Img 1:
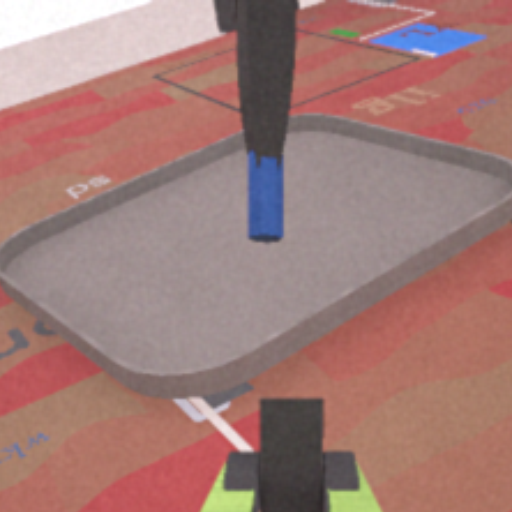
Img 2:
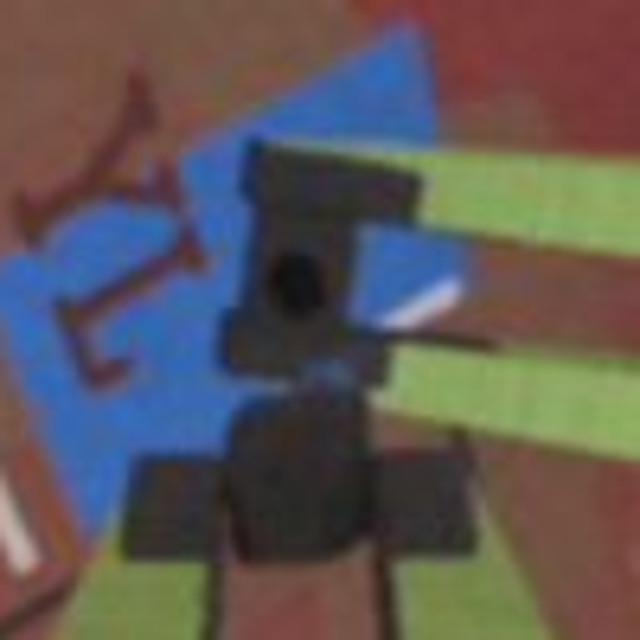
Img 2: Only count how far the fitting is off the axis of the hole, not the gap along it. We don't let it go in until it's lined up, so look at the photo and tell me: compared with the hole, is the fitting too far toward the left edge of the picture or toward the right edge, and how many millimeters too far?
Toward the right edge, 3 mm
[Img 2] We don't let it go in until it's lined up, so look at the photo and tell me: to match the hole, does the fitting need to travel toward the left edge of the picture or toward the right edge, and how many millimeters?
Toward the left edge, 3 mm
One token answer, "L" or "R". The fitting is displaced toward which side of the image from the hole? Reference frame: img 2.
R
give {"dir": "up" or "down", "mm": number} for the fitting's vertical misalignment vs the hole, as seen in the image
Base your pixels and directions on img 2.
{"dir": "down", "mm": 5}
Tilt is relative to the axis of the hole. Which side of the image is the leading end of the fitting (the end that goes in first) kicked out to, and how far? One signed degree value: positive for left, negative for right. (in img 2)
-3°
